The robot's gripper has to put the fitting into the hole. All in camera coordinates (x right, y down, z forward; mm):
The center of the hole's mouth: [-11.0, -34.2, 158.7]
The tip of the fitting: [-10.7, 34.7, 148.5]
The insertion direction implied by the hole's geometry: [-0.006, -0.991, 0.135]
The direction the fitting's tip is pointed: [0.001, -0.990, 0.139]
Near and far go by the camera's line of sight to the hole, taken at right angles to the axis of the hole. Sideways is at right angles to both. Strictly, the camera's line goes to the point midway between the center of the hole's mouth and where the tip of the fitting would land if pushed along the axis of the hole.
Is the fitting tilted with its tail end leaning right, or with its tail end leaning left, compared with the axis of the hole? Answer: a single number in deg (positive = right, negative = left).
0
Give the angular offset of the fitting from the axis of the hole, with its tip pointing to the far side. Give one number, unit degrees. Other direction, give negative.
0
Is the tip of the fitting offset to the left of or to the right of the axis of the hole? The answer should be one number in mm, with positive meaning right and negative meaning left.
-0.2
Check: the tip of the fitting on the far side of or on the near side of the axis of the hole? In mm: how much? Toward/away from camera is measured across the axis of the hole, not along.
Near side, 0.7 mm
